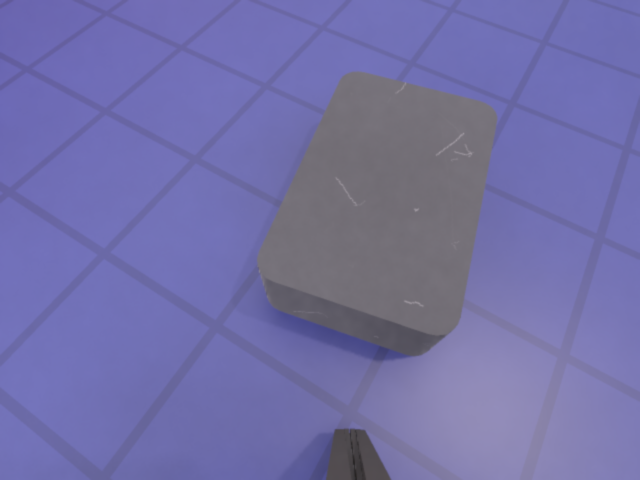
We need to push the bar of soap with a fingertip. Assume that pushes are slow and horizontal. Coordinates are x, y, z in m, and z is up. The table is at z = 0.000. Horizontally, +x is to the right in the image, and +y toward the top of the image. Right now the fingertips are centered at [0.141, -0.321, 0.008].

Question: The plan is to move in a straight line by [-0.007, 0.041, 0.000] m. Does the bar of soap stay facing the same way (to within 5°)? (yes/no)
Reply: no

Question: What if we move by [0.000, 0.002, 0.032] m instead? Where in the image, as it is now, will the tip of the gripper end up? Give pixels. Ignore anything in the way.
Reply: [361, 418]

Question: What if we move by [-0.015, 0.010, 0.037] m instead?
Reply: [287, 375]

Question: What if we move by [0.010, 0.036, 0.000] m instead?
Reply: [375, 309]
